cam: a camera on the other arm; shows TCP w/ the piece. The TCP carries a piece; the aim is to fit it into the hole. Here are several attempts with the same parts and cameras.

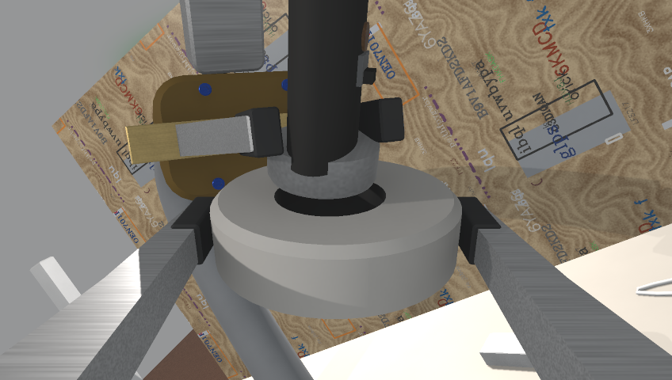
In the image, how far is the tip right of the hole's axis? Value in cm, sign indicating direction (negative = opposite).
-0.20
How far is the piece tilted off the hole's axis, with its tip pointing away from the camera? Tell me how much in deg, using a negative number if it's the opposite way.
5.8
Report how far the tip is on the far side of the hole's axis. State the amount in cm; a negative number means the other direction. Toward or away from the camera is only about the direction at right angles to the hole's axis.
0.38
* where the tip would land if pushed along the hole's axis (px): (322, 188)
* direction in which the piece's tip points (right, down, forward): [-0.06, 0.89, 0.45]

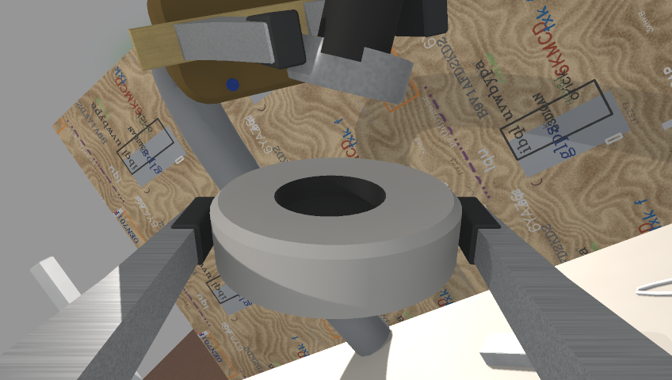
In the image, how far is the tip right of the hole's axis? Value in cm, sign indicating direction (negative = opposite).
0.36
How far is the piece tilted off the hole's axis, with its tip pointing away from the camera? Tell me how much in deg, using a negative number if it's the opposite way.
-6.1
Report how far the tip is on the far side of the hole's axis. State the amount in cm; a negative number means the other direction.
0.16
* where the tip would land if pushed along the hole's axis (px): (344, 191)
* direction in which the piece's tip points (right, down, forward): [-0.23, 0.94, 0.25]

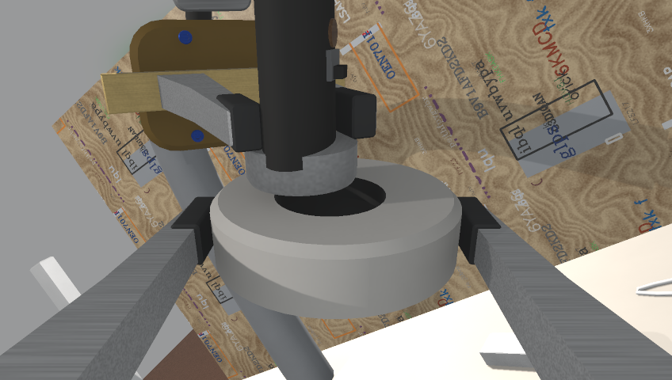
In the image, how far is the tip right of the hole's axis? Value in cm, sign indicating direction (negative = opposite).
-0.71
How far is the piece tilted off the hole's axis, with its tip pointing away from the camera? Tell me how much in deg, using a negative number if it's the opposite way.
0.0
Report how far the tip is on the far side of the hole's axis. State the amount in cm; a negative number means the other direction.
0.30
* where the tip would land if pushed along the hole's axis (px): (302, 189)
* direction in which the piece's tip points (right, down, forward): [0.00, 0.93, 0.36]

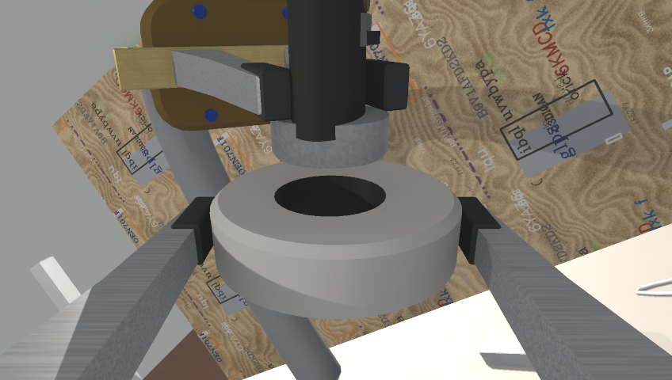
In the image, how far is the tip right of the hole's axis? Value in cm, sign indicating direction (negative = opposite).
0.00
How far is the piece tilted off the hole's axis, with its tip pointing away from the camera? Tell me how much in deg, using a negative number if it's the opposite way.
0.0
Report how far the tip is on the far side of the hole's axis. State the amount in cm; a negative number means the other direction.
0.00
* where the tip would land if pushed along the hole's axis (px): (330, 193)
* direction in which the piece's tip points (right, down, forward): [0.00, 0.93, 0.36]

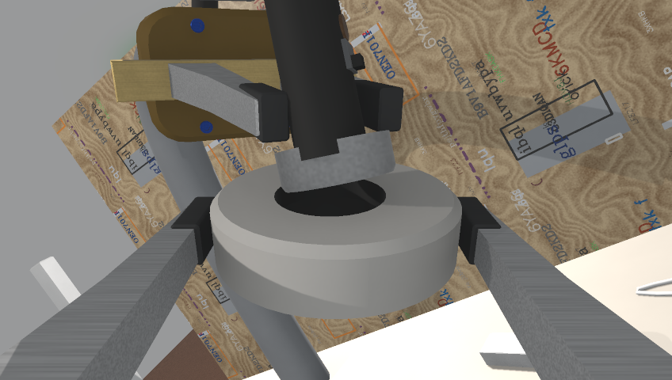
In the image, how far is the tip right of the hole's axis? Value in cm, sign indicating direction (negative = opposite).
0.24
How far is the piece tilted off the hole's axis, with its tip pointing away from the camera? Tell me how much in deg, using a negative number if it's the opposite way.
-16.2
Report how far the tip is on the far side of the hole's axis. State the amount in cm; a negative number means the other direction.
-0.34
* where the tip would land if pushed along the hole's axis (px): (339, 198)
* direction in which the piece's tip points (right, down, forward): [0.20, 0.98, 0.08]
